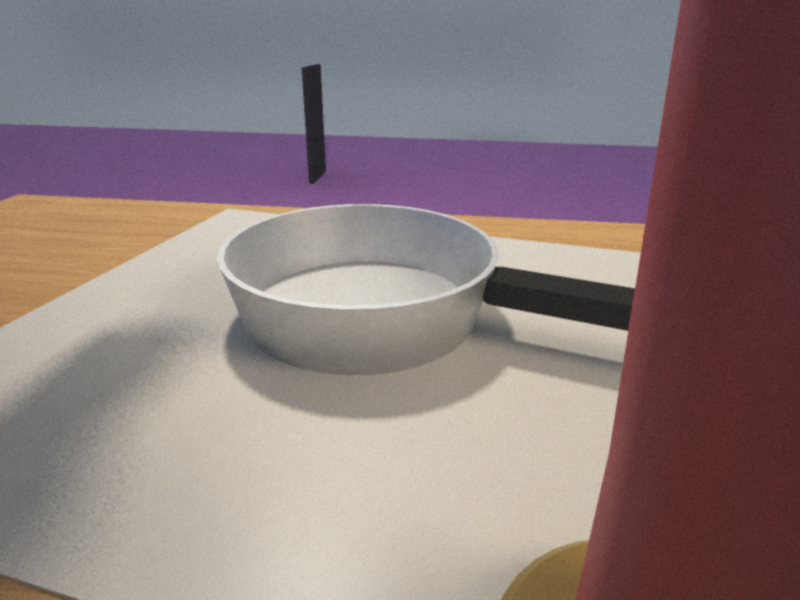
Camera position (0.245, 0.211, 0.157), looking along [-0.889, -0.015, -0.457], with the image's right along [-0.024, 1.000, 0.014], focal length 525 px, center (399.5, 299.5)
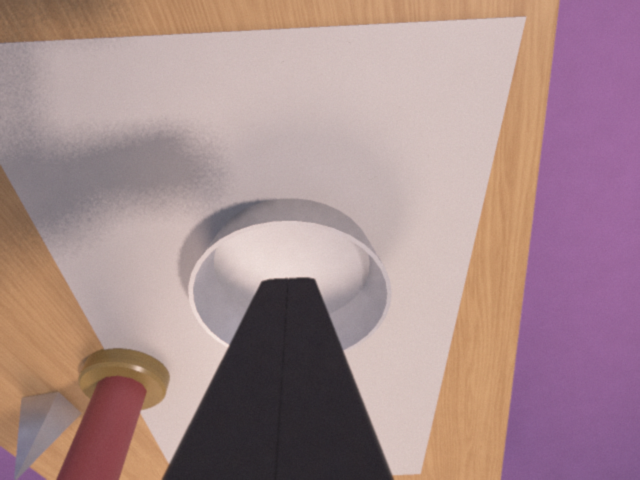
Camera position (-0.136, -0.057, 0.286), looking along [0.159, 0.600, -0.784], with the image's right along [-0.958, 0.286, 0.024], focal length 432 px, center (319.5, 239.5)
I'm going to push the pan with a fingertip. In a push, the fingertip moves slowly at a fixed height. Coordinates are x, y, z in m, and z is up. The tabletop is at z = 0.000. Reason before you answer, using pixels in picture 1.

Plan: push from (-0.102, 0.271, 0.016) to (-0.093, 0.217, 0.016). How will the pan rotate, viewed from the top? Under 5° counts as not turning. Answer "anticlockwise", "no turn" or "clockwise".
Center of mass: (372, 290)
Path: (492, 255) to (415, 258)
Looking along the push, its line passes 0.044 m right of the center of mass.
Pushing on the right turns it counterclockwise.
Answer: anticlockwise
